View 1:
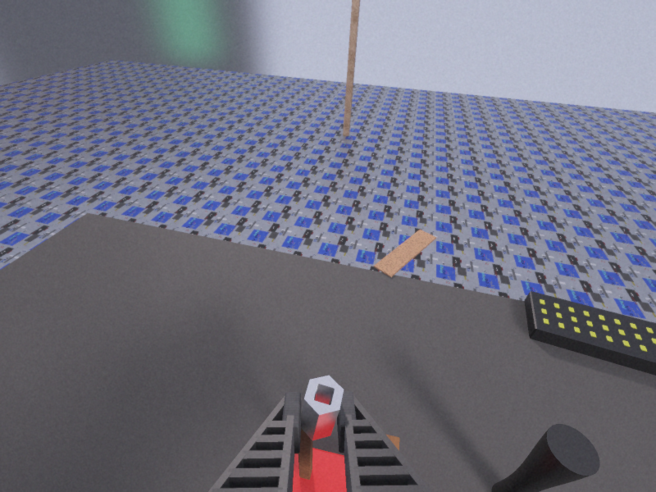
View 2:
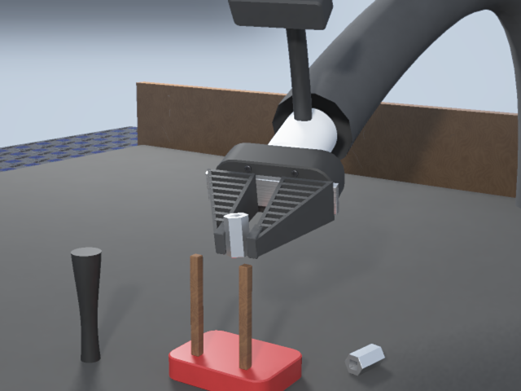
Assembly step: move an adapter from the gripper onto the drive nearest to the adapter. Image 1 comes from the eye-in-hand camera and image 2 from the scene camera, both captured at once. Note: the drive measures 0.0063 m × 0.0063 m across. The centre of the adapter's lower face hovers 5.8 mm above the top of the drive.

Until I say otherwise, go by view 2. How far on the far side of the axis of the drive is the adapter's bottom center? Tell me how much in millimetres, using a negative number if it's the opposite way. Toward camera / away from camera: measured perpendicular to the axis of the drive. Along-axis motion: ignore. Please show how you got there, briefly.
View 2: bottom at [238, 254], drive at [245, 265]
View 1: bottom at [317, 421], drive at [305, 422]
Let g be the gap along the axis, d the offset away from view 2's camera, and s the offset to the right in view 2
s ≈ -4.3 mm
In view 2 it looks 6.6 mm out along the axis: 0.95 g + 0.31 d = 6.6
In view 1 it looks 0.2 mm out along the axis: 0.37 g - 0.88 d - 0.29 s = 0.2
Solving: g = 5.8 mm, d = 3.6 mm
Final answer: 3.6
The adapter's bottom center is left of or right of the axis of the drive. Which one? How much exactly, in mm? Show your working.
Bottom at [238, 254], drive at [245, 265]
Gap along the axis ≈ 5.8 mm
Pushed straight on, it lands at [238, 263]
Its miss has a component of 6.7 px left
Scale that way ≈ 1.58 px/mm
Offset = 6.7 / 1.58 = 4.2 mm
Final answer: left, 4.2 mm
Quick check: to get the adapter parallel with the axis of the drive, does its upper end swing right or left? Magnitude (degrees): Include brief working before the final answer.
Bottom at [238, 254]
20 mm back along its center line: [236, 224]
If it were straight, that would be at [238, 224]
The difference has a component of 2.5 px left
At about 1.59 px/mm, that's 2.5 / 1.59 = 1.6 mm
Its upper end leans asin(1.6 / 20) = 5° that way, so its bottom points right
Final answer: right, 5°
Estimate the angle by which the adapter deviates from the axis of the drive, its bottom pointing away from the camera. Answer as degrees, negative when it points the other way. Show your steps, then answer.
If it were straight, the adapter would be seen about 73° from end-on
It's seen about 76° from end-on
Its upper end leans 76 - 73 = 3° away from the camera, so its bottom points towards the camera
Final answer: -3
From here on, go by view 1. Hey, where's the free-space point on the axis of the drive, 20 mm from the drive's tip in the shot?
[304, 401]
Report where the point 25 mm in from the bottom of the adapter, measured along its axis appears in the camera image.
[324, 394]
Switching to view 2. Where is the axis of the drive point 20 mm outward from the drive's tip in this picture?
[245, 234]
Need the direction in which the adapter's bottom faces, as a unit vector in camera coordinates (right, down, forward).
[0.07, 0.98, 0.18]
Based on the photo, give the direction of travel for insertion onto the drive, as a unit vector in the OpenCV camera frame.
[-0.01, 0.97, 0.23]
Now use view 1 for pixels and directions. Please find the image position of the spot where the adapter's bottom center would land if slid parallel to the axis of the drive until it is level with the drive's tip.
[316, 427]
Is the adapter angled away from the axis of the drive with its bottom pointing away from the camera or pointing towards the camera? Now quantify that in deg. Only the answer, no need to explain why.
away, 1°
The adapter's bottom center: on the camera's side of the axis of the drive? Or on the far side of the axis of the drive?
camera's side
